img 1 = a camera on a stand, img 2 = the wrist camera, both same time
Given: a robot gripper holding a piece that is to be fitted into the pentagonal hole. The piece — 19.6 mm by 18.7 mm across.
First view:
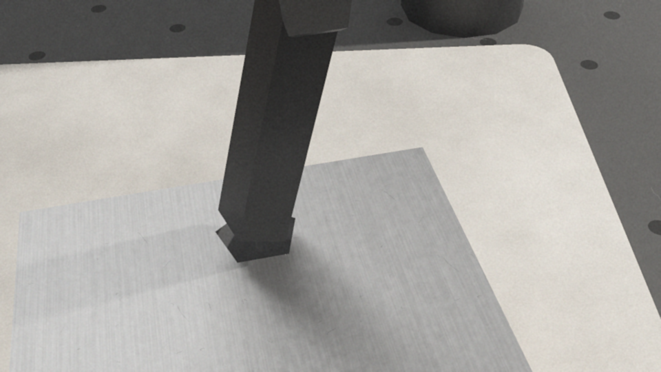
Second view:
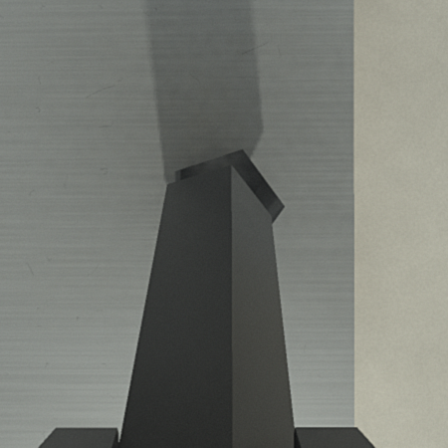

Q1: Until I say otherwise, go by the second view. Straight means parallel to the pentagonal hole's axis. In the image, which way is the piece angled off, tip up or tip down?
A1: Tip up
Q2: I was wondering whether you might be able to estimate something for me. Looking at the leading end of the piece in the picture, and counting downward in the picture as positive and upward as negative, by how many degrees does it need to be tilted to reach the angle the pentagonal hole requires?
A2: +13.4°
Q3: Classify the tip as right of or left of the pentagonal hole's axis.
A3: Left
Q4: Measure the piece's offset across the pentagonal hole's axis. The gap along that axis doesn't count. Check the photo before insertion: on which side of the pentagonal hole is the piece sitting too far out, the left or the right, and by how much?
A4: The left, 2.0 mm
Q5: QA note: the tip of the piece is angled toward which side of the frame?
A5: Right
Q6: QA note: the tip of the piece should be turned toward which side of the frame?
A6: Left
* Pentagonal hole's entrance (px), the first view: [257, 233]
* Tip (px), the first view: [257, 218]
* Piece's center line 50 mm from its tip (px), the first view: [292, 56]
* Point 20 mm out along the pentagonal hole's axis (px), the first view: [251, 176]
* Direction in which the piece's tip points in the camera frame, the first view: [-0.21, 0.75, 0.63]
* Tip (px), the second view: [213, 215]
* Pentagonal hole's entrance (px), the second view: [224, 206]
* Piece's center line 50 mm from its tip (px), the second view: [206, 393]
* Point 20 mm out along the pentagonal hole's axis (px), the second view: [227, 231]
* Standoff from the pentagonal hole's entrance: 7.4 mm
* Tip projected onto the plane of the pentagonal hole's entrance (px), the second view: [213, 207]
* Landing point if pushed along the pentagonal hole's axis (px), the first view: [259, 238]
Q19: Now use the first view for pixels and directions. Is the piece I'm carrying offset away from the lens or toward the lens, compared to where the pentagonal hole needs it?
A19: It's offset toward the lens.
